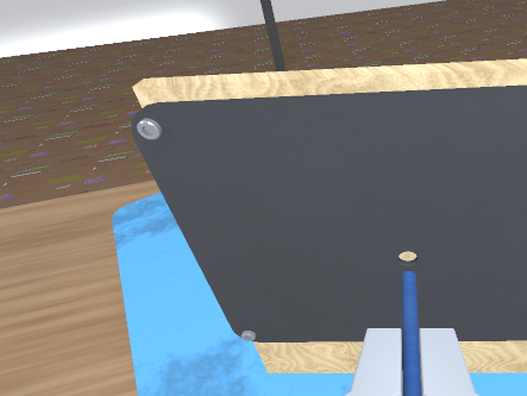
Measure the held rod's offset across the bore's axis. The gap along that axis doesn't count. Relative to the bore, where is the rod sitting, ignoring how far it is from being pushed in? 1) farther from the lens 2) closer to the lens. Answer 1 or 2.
2
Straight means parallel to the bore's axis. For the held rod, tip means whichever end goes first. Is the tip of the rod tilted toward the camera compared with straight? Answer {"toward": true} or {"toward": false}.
{"toward": true}
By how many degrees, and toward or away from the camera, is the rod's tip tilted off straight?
3 degrees, toward the camera.
